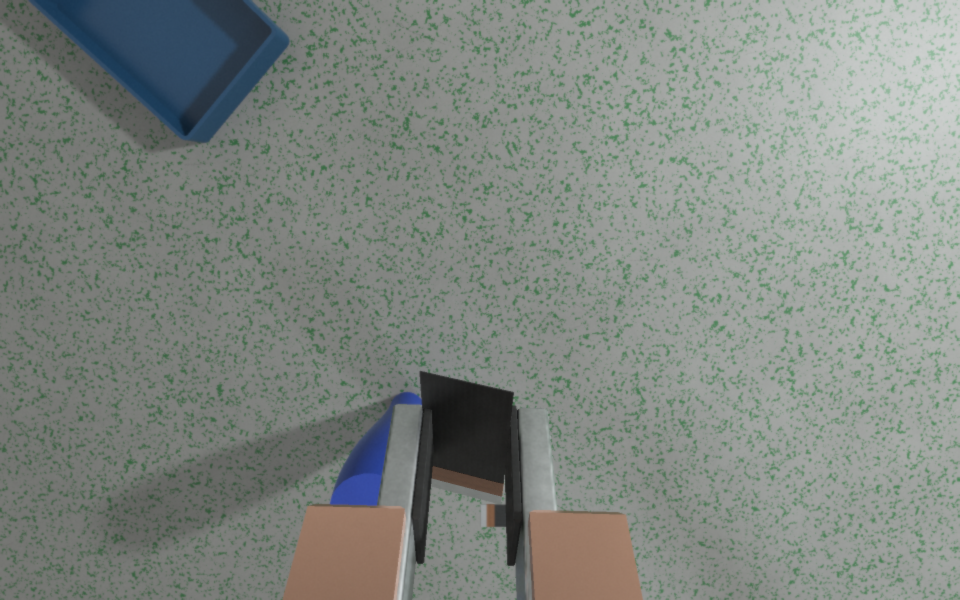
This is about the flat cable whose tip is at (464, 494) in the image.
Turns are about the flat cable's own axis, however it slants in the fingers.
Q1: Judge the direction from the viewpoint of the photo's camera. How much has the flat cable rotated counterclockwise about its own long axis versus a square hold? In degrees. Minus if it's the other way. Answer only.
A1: -13.9
